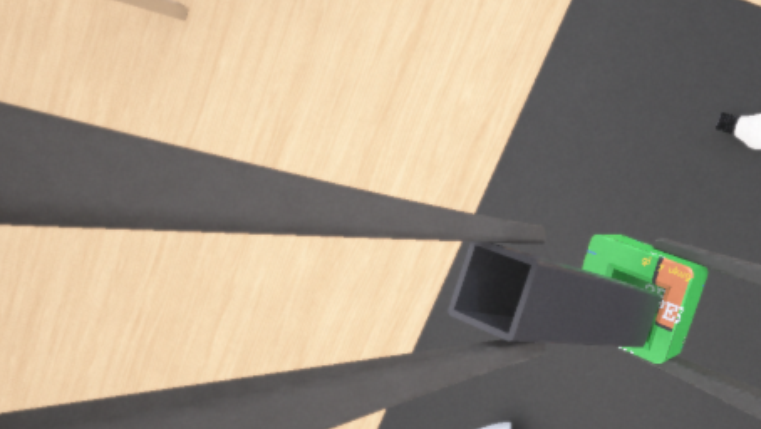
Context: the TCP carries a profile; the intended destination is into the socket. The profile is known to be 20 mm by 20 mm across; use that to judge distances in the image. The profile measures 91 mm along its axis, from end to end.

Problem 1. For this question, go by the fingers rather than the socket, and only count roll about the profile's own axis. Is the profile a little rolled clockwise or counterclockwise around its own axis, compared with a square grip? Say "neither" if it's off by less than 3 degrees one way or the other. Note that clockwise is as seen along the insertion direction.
clockwise
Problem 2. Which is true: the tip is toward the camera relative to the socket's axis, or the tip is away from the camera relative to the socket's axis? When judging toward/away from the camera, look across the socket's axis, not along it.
toward
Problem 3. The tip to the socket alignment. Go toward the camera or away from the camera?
away
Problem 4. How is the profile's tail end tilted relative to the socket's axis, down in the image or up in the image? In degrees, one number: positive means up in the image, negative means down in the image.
9.0
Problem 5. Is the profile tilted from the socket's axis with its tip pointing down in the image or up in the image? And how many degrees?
down, 9.0 degrees
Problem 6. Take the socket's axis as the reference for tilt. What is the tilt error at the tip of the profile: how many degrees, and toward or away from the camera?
3.2° away from the camera
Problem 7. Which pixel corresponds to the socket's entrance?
[628, 305]
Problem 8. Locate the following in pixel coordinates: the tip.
[626, 312]
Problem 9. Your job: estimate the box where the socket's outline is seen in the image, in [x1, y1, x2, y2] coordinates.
[594, 268, 664, 344]
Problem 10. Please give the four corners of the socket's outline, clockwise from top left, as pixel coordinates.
[611, 268], [664, 289], [646, 344], [594, 321]
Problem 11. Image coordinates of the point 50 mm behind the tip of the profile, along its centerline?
[565, 301]
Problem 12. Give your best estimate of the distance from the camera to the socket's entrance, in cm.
25.0 cm
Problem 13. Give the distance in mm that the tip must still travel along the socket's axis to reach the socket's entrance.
11 mm
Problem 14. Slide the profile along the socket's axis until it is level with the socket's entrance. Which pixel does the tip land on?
[637, 309]
